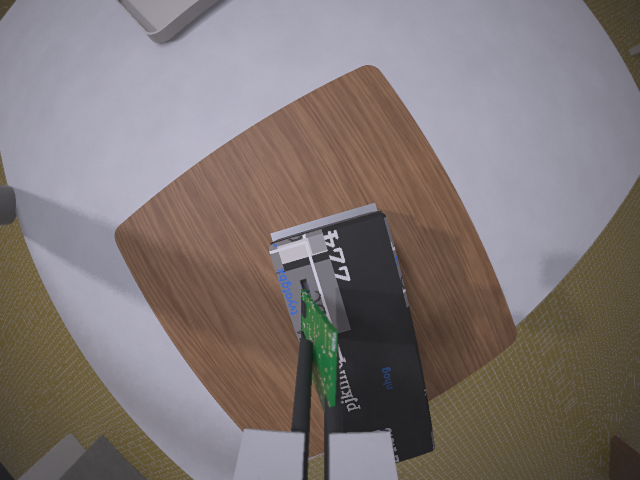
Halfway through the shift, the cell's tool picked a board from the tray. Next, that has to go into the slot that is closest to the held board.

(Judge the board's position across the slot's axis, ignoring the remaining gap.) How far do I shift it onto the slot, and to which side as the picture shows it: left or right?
3.4 mm to the right

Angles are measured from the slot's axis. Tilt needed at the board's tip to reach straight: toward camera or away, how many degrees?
Toward, 6°

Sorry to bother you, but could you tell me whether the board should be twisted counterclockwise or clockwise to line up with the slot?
Counterclockwise

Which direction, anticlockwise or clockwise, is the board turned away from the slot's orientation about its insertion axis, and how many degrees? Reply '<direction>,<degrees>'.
clockwise,18

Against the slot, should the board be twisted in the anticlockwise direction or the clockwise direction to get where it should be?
anticlockwise

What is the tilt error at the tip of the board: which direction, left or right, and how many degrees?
Left, 10°
